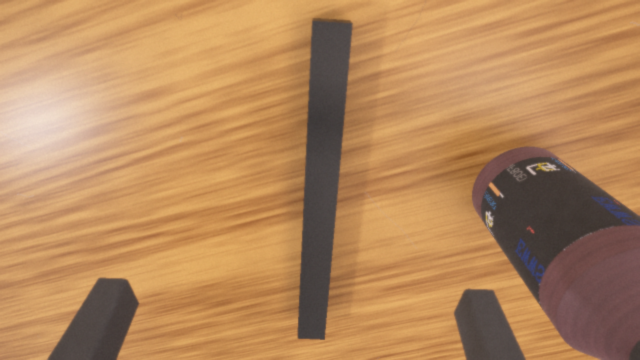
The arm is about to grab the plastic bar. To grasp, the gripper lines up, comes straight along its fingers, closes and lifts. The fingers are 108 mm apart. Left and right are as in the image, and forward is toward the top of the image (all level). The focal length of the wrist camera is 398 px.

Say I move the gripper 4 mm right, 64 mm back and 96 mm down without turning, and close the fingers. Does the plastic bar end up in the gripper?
Yes

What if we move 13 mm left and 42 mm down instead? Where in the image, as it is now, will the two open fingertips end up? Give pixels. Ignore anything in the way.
(145, 223) and (397, 231)
